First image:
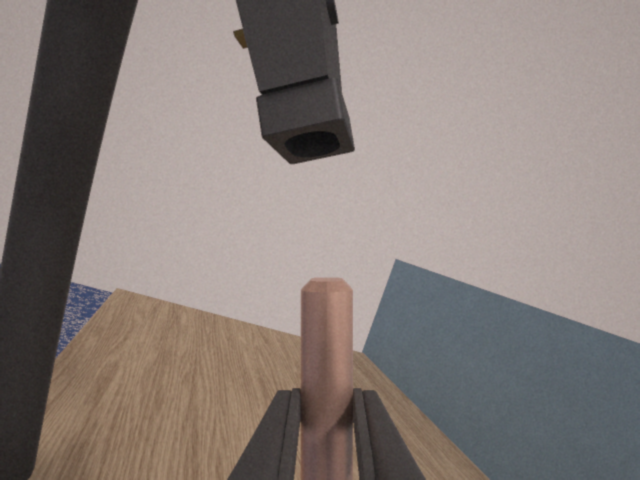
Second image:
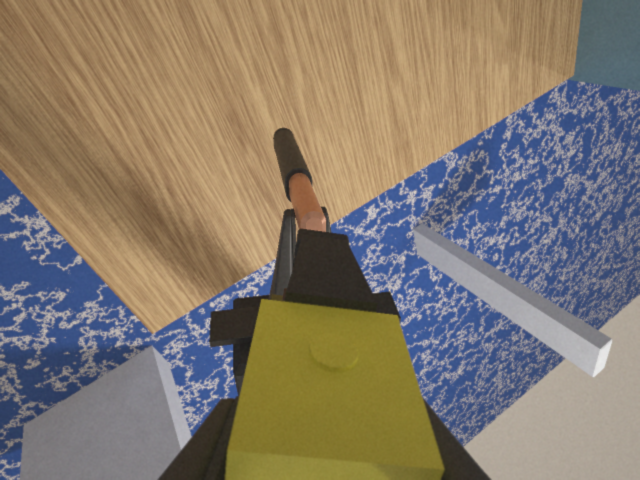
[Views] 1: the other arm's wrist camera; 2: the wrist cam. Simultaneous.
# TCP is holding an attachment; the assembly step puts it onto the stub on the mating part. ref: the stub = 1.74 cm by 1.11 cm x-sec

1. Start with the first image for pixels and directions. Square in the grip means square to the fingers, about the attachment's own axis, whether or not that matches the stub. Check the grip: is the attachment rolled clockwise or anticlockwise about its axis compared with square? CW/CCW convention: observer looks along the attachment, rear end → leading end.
clockwise
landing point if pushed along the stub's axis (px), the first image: (313, 278)
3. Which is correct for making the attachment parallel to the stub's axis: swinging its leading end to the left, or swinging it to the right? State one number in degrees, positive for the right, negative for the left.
-9
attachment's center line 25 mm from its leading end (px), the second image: (318, 300)
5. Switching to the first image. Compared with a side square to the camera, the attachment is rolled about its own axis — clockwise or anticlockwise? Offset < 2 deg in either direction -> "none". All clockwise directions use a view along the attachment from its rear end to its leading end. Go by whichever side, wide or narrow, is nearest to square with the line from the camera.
clockwise
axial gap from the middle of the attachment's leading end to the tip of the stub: 30.8 mm
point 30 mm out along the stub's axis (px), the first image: (326, 144)
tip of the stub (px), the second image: (314, 231)
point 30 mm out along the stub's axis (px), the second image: (326, 268)
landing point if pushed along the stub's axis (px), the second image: (306, 224)
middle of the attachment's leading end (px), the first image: (313, 145)
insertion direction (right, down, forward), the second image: [-0.18, -0.47, 0.86]
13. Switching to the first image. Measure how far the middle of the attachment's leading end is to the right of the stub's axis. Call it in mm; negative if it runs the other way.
-3.1
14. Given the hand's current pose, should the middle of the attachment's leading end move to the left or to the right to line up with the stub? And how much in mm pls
3.1 mm right
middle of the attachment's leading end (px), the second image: (318, 261)
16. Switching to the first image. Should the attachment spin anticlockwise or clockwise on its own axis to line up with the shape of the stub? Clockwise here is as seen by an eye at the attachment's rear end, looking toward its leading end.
anticlockwise
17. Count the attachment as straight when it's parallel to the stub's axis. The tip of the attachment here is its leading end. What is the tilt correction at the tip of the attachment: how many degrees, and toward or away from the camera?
4° away from the camera
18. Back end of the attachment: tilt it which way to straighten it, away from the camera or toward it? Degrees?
Toward the camera, 4°
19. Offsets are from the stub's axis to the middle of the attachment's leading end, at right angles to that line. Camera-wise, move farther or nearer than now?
Nearer
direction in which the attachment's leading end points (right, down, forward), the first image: [0.16, 0.98, -0.08]
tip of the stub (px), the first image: (326, 279)
